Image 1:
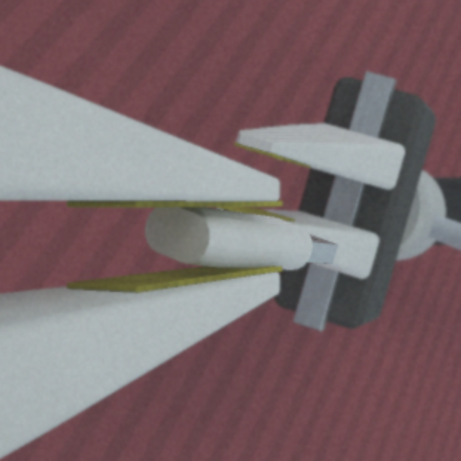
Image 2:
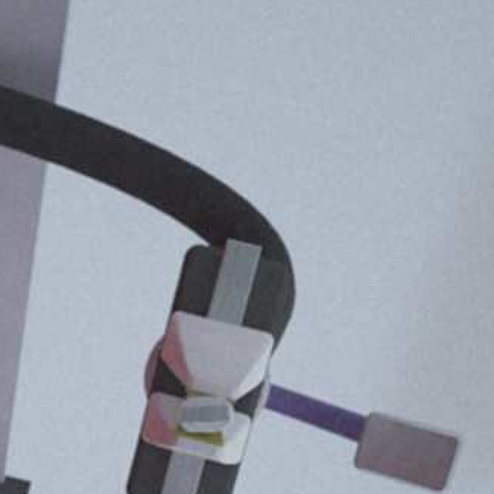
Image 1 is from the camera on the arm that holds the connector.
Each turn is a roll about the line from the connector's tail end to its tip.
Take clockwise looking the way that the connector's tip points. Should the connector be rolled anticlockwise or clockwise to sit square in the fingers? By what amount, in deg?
17° anticlockwise

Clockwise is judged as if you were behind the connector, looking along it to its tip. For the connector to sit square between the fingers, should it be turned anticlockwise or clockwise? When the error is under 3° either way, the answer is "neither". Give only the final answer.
anticlockwise

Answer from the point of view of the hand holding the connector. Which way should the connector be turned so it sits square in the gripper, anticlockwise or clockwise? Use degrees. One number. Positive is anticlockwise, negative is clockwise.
17
